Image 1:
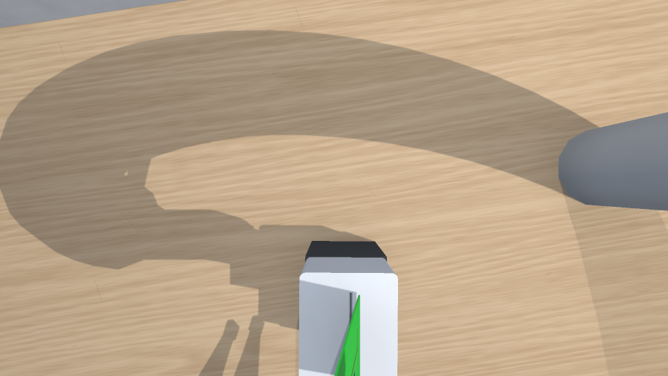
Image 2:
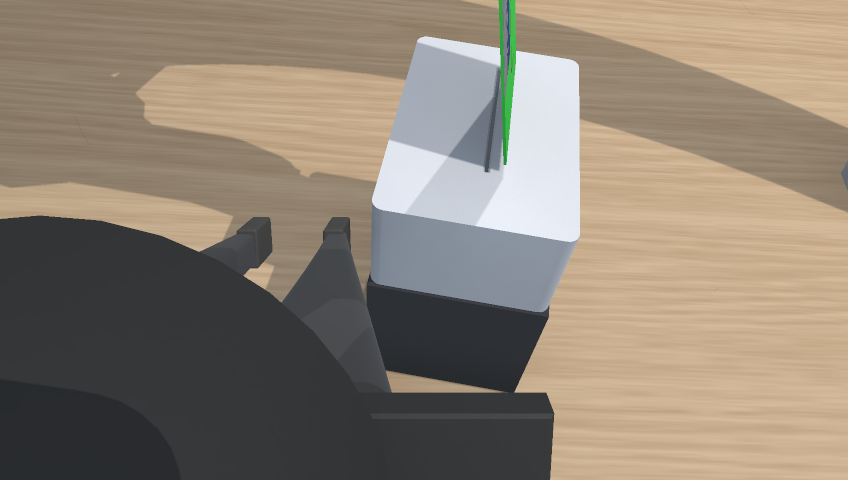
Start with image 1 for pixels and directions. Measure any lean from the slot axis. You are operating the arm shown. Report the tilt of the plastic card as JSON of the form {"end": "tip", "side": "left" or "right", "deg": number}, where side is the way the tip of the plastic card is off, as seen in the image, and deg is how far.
{"end": "tip", "side": "right", "deg": 11}

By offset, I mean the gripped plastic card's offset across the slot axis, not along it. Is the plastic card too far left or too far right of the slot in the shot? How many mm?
Right, 5 mm
